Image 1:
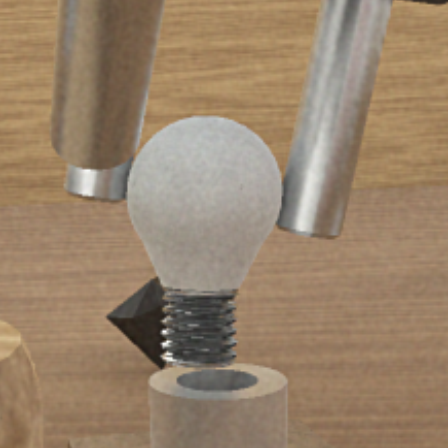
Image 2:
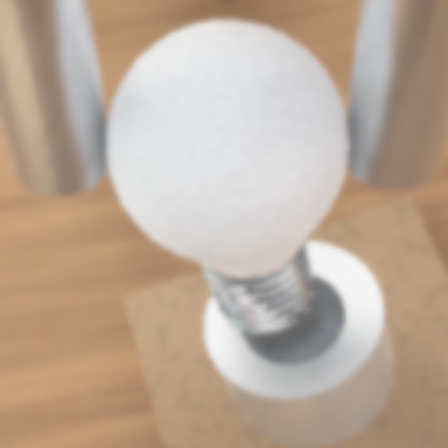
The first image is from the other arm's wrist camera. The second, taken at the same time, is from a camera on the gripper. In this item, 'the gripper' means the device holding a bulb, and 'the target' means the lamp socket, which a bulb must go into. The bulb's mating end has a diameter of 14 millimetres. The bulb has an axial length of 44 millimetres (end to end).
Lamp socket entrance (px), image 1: x=217, y=379
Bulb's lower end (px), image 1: x=198, y=361
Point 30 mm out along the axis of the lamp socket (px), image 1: x=214, y=215
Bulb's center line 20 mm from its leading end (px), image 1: x=201, y=252
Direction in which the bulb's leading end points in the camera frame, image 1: [0.00, 0.99, 0.15]
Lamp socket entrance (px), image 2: x=292, y=317
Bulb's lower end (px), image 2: x=265, y=293
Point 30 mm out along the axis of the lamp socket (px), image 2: x=249, y=191
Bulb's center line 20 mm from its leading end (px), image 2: x=242, y=202
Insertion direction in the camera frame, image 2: [0.20, 0.47, 0.86]
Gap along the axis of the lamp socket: 2.9 mm
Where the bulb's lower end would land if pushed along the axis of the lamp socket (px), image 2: x=269, y=303
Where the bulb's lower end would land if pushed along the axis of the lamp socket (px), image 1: x=198, y=376

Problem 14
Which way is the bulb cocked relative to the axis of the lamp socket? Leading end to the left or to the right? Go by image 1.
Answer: Left

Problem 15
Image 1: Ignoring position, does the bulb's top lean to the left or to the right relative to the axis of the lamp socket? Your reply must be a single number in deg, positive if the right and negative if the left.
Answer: +2.8

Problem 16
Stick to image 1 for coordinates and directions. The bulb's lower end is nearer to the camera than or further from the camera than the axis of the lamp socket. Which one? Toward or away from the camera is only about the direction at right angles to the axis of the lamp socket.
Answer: Further

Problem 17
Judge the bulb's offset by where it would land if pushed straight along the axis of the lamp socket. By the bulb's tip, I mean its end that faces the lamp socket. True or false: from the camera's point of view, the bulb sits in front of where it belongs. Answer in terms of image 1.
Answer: False
